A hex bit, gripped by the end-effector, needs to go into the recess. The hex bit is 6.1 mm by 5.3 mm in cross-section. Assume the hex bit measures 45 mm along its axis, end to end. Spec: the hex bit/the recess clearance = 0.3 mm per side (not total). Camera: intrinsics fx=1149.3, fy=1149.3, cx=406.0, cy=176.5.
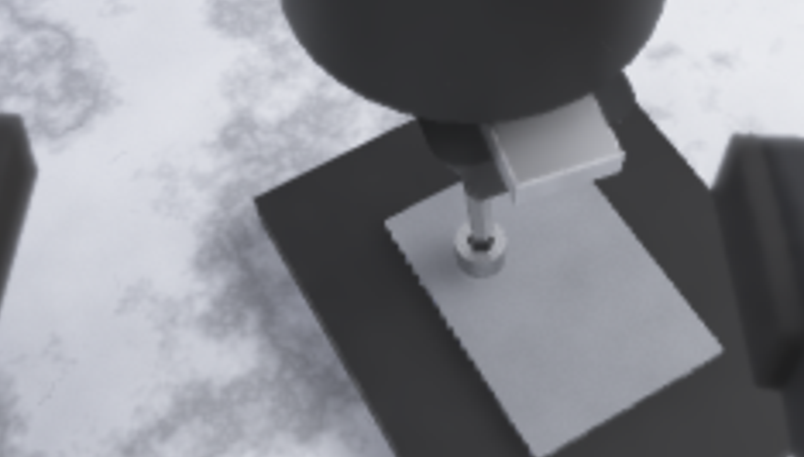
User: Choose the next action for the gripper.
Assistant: Swing the hex bit's rear end 4.5° to the right and 2.1° toward the viewer, pivoting on its bottom. Twist it 10.6° anticlockwise, as seen from its rear end. Then guide it straight in.
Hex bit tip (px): [482, 230]
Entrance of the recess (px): [480, 240]
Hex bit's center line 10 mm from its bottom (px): [479, 209]
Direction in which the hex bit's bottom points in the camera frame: [0.14, 0.56, 0.82]
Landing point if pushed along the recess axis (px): [482, 239]
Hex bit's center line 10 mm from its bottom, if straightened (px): [482, 210]
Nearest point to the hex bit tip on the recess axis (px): [480, 232]
